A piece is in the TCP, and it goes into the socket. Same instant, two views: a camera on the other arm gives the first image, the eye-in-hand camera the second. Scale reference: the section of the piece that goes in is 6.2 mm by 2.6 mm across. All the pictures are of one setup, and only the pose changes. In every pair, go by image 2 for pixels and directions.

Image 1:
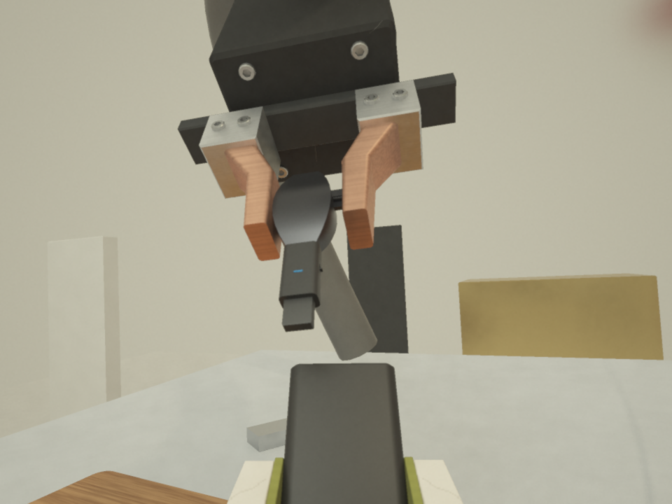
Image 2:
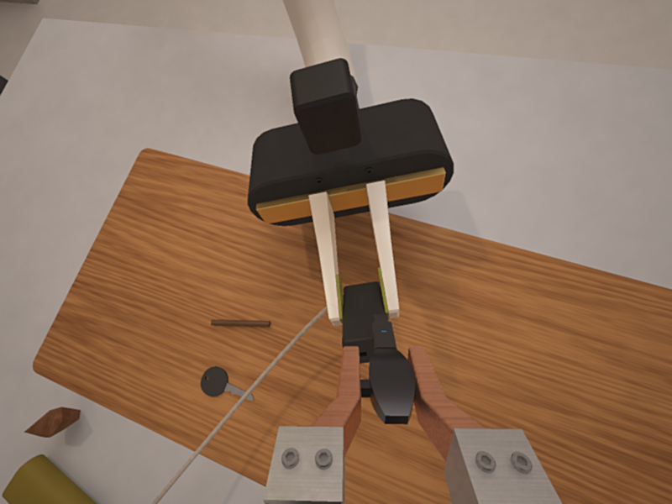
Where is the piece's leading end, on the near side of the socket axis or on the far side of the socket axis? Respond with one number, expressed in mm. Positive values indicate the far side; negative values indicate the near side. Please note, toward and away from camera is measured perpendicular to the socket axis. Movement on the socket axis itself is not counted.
-23.4
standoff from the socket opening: 0.9 mm

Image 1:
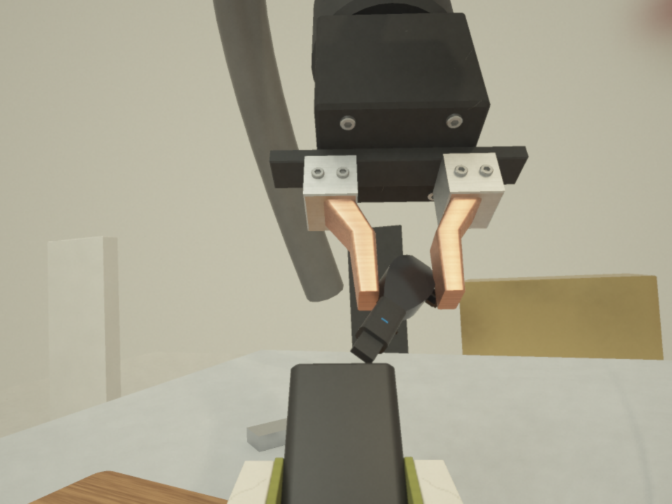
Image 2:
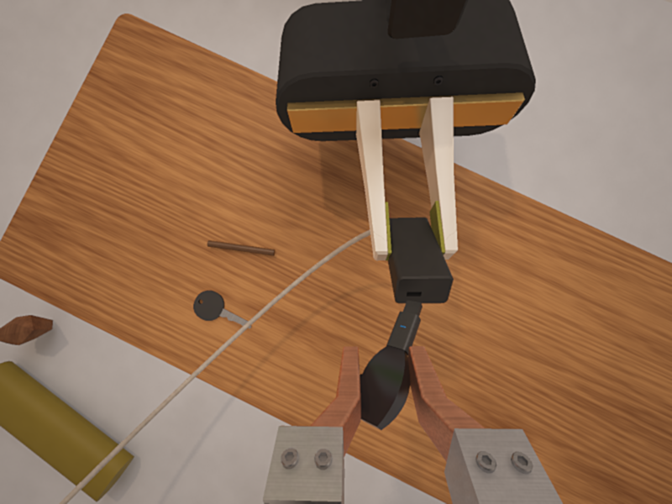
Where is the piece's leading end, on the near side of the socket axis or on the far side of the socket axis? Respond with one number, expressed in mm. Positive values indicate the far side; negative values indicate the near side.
-1.4
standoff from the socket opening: 6.2 mm

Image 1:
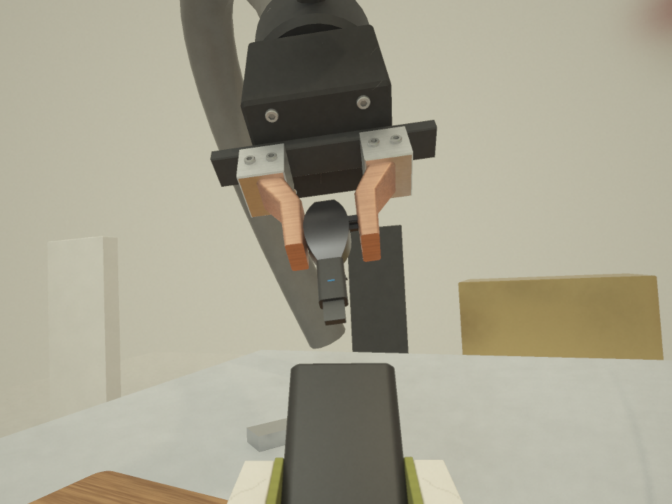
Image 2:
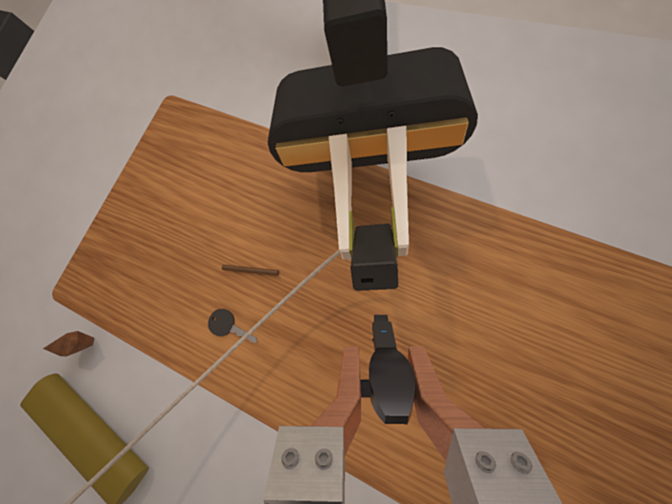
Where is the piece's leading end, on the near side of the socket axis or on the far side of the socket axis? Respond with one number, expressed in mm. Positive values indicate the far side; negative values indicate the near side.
+5.6
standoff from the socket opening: 20.9 mm

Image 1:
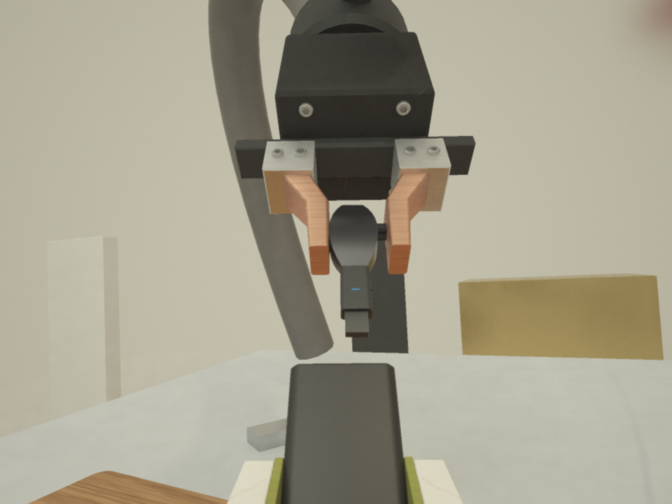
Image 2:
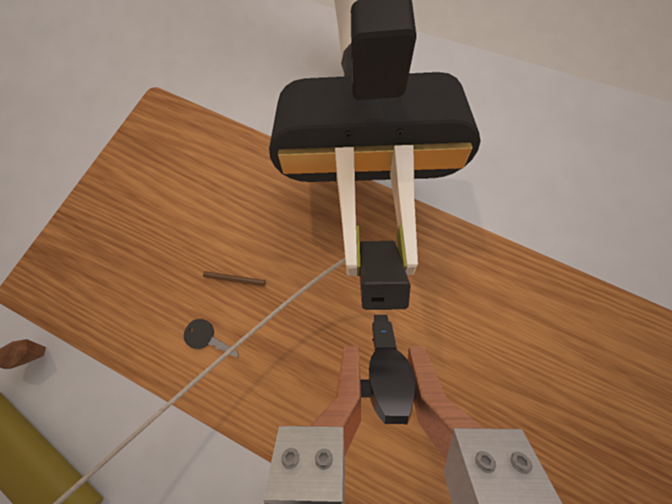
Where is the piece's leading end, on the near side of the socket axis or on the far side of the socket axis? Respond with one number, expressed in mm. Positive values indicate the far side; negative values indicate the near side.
0.0
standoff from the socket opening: 13.0 mm

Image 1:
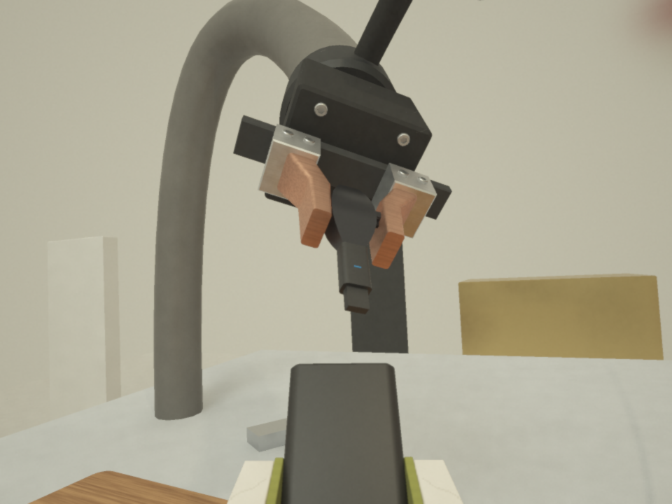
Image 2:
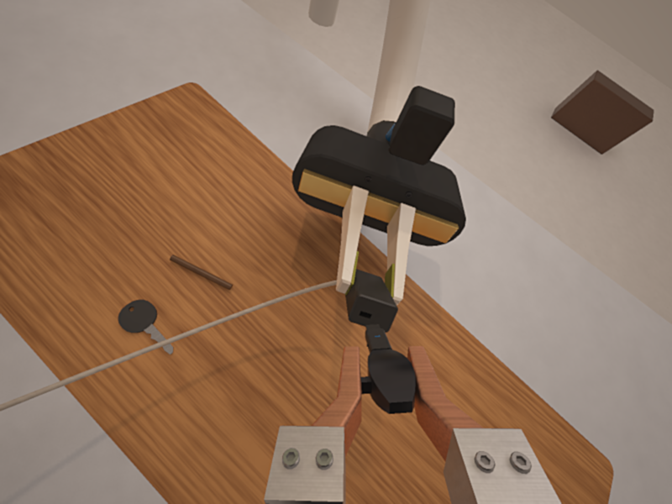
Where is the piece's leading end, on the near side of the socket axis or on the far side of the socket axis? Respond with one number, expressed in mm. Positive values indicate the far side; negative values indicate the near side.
-2.5
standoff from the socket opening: 18.7 mm
